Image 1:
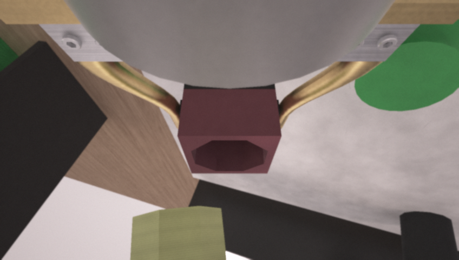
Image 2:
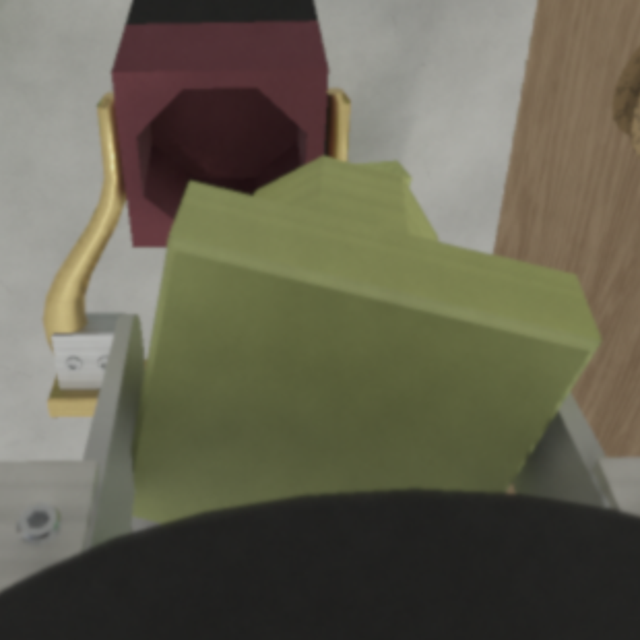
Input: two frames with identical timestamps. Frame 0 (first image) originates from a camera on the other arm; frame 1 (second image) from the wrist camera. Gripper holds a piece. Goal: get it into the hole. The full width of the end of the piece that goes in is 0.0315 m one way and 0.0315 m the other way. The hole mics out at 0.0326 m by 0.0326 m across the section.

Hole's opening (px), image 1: x=229, y=157
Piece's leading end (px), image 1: x=178, y=215
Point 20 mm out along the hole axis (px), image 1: x=229, y=203
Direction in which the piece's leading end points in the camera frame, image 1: [-0.13, -0.88, 0.45]
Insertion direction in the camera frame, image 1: [0.00, -0.85, 0.52]
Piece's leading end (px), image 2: x=335, y=245
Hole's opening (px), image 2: x=222, y=165
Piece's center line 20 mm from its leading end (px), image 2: x=332, y=315
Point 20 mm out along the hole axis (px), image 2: x=220, y=224
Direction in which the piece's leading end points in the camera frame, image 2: [0.14, -0.57, 0.81]
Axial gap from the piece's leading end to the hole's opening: 25 mm
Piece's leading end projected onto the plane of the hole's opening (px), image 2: x=323, y=170
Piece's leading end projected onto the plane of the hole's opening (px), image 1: x=184, y=156
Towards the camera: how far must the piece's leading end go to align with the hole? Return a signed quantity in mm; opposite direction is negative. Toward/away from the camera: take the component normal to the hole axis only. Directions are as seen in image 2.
3
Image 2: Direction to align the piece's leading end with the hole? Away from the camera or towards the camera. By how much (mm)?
3 mm towards
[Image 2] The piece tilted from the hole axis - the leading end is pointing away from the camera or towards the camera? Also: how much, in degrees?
5° away
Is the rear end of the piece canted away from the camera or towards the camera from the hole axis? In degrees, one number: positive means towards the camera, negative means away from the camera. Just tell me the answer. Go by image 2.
5
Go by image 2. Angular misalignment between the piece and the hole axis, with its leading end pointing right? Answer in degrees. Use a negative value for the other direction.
7
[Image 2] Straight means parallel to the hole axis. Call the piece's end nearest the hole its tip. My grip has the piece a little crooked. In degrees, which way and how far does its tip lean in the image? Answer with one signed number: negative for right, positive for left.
-7°
